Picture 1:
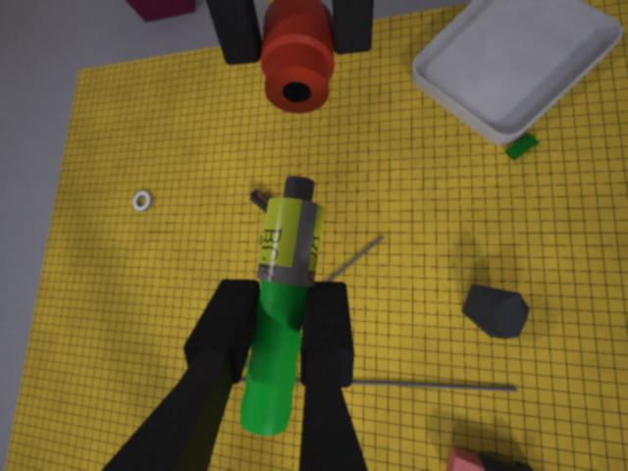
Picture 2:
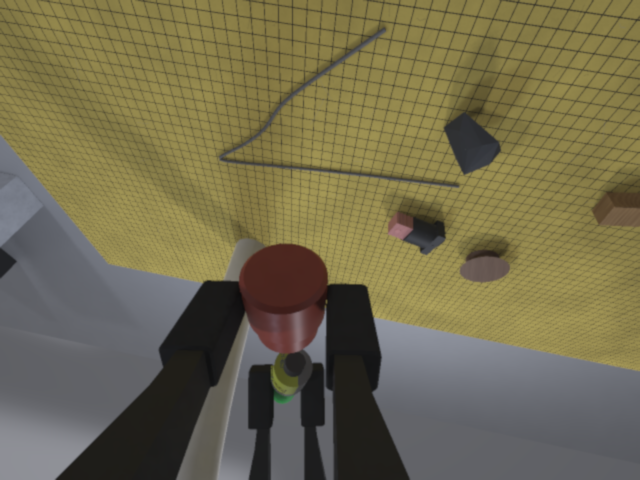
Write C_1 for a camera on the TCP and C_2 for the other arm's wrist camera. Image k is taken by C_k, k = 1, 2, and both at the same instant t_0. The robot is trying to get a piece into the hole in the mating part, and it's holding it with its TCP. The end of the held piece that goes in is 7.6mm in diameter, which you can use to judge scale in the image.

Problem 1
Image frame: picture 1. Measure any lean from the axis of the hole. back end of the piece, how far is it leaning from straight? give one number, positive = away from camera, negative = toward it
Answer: +10°

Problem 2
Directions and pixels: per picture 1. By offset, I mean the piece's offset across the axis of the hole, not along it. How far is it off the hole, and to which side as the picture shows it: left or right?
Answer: 1.7 mm to the right

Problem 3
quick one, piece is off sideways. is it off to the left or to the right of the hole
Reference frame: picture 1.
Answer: to the right

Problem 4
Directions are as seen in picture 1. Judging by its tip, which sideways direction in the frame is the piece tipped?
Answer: Right

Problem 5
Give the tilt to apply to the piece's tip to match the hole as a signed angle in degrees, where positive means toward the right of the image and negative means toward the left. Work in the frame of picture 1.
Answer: -7°

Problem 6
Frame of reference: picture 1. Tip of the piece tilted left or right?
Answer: Right
